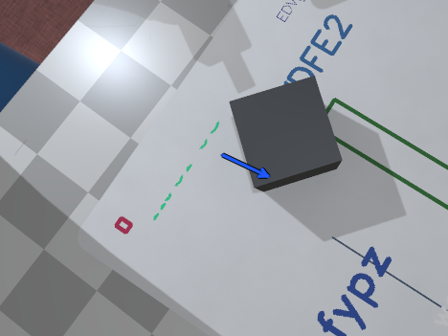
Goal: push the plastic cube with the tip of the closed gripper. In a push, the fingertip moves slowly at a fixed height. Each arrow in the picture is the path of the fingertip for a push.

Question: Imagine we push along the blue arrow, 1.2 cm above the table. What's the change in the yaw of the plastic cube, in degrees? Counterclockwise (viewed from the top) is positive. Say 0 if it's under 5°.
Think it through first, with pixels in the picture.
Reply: The push goes from (223, 155) to (267, 176).
In the picture, it goes mostly right.
The center of mass is at (287, 138).
The push's line passes below the center of mass.
Pushing right, below the center of mass, turns it counterclockwise.
Answer: 19
